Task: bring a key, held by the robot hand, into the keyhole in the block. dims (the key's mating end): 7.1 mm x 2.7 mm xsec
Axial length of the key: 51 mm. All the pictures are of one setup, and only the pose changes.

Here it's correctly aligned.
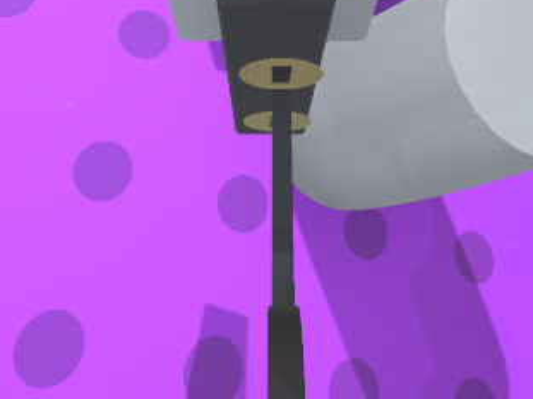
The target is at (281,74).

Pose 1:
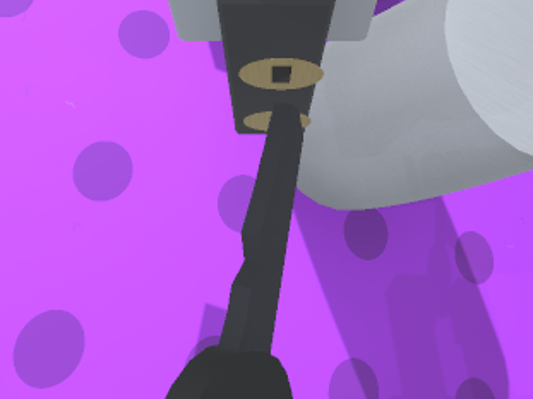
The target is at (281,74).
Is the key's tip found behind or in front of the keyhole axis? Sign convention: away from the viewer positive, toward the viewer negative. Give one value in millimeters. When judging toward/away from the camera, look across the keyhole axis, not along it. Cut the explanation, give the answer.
-7
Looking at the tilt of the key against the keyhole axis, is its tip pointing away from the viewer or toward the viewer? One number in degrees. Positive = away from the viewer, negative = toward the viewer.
0

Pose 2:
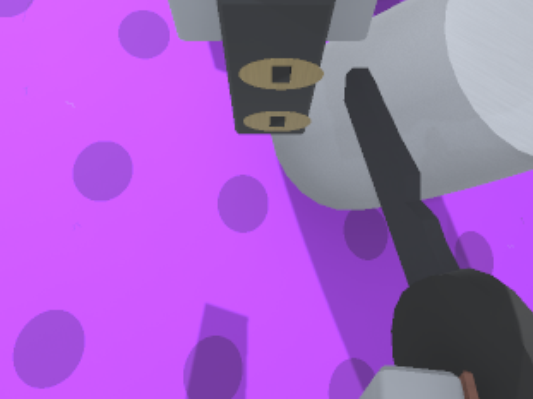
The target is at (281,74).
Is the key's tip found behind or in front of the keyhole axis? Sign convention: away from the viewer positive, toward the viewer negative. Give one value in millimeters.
-2
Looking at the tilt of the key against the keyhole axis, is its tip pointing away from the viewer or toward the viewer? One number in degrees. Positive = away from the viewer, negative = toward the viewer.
3

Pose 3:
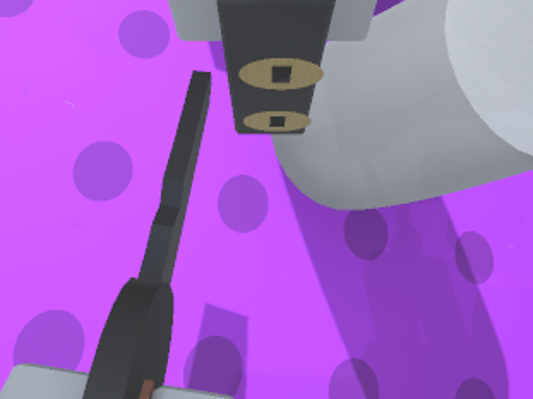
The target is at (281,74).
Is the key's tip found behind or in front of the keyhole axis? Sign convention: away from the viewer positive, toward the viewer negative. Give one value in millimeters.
-1
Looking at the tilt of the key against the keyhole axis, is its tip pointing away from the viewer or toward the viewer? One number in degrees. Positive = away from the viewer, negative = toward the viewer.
7

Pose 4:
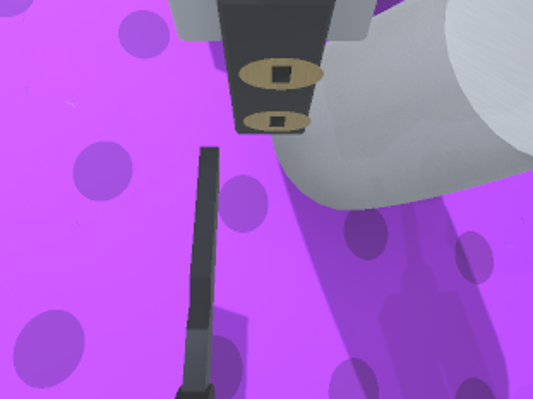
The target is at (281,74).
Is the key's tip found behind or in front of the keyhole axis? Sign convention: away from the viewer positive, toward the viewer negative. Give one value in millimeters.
2
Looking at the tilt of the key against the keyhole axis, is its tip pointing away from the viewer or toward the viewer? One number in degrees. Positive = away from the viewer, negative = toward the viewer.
0

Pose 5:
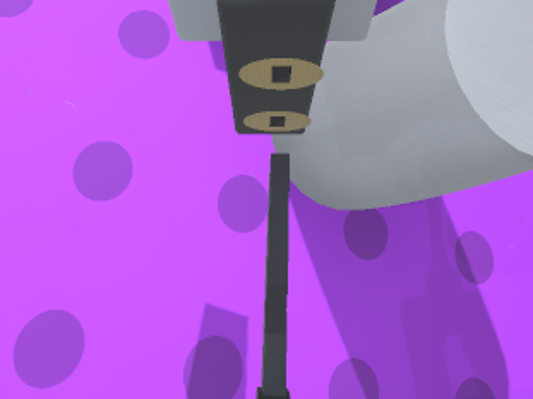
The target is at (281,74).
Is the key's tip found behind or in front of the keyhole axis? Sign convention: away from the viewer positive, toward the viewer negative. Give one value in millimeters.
3
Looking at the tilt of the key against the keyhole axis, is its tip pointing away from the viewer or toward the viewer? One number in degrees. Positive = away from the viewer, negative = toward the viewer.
0
